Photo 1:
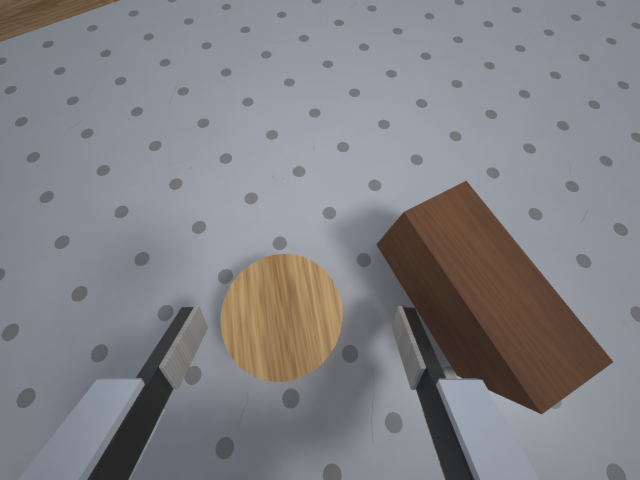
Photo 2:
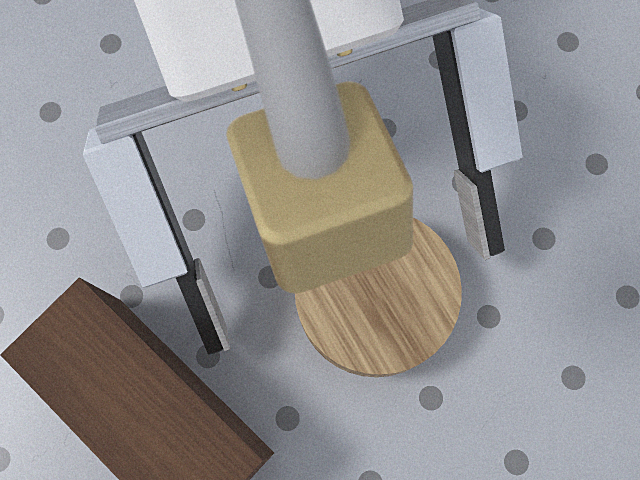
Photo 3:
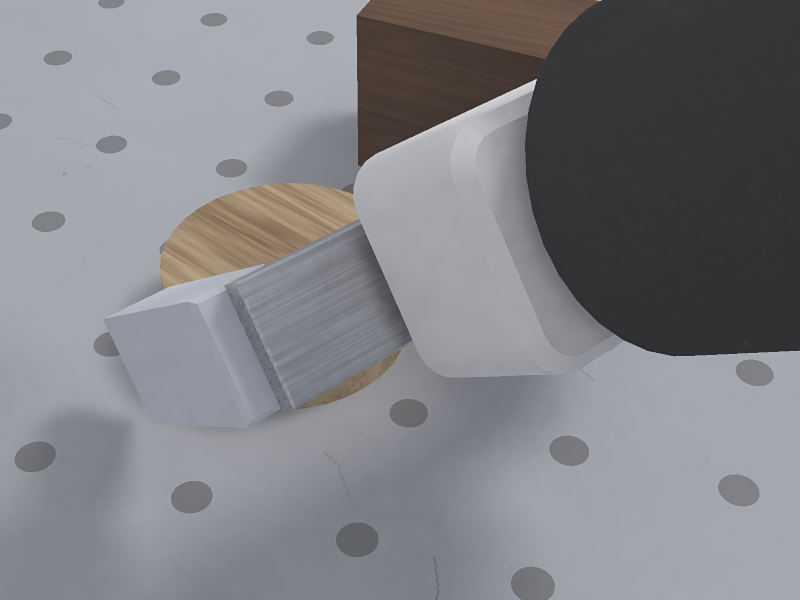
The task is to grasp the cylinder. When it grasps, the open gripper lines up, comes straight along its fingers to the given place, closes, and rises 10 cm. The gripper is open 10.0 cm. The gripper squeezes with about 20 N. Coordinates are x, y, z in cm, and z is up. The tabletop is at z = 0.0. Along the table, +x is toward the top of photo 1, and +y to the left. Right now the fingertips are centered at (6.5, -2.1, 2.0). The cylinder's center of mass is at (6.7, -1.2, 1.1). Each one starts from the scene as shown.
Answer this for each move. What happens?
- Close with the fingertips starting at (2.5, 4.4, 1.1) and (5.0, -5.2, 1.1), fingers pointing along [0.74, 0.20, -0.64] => A finger catches its edge, and pushes it aside.
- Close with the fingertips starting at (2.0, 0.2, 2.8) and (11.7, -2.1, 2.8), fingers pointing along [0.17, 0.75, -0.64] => It slips out as the fingers close.
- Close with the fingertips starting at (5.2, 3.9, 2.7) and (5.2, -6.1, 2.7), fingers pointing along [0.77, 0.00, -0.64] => It slips out of the fingers as they lift.
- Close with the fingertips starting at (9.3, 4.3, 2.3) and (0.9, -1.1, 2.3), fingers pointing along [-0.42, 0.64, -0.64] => It slips out of the fingers as they lift.
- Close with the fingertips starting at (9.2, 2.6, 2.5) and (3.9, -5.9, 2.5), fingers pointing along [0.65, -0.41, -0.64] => It's held firmly, and lifts cleanly.
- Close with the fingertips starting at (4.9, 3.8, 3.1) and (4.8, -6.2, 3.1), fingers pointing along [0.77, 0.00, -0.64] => The fingers miss it, and close on air.
